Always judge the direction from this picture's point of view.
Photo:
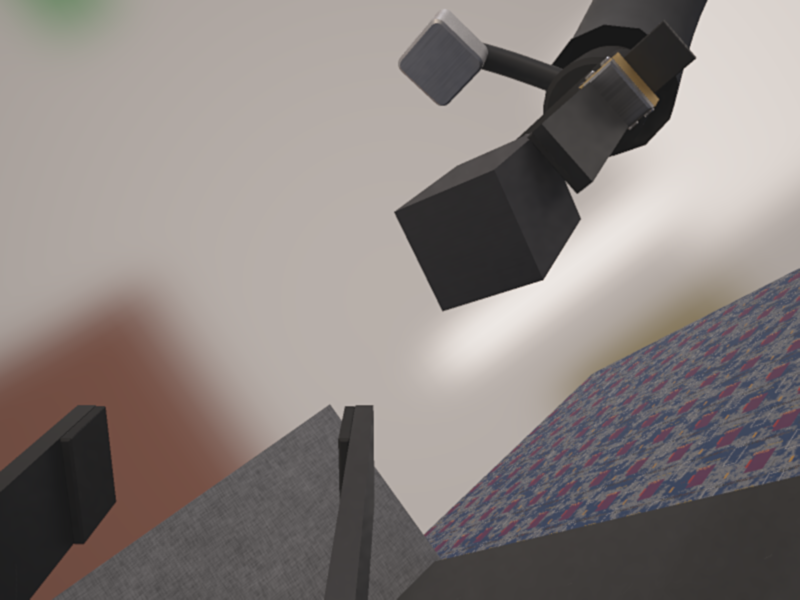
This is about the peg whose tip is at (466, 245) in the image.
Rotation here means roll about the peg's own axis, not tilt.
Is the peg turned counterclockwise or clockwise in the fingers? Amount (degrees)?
18° clockwise
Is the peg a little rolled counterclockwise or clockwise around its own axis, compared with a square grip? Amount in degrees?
18° clockwise
